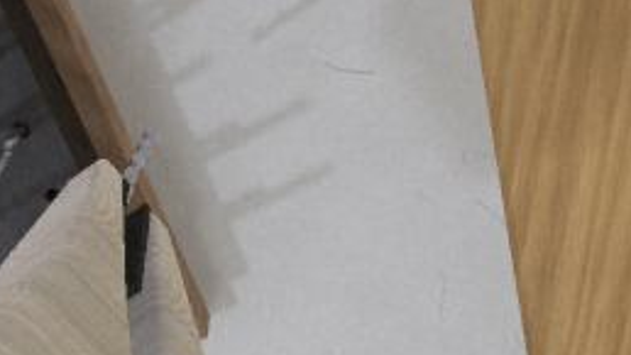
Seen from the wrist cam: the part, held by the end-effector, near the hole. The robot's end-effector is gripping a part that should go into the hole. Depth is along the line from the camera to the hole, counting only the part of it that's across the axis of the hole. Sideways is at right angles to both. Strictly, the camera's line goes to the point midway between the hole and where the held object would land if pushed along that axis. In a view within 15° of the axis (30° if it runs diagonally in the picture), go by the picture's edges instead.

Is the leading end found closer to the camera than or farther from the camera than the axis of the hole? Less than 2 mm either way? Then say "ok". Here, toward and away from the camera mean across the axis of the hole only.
closer

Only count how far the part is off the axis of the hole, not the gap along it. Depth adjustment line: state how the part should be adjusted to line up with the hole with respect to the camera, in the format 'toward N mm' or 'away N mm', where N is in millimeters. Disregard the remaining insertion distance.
away 25.3 mm

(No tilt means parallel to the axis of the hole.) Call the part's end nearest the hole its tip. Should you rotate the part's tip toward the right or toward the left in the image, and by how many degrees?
Toward the left, 4°

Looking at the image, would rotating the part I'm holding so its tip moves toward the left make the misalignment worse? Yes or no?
No

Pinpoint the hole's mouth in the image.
(53, 197)

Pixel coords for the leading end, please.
(153, 131)

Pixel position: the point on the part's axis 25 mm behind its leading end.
(132, 172)

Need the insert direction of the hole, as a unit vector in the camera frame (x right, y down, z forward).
[0.05, -0.42, 0.90]

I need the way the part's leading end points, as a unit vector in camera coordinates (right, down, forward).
[0.11, -0.40, 0.91]

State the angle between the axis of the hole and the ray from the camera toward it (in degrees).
27°

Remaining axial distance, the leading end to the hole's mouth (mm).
2.8 mm

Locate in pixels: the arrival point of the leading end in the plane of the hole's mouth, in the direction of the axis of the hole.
(155, 127)

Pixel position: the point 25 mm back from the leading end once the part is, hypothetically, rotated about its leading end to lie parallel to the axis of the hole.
(140, 175)
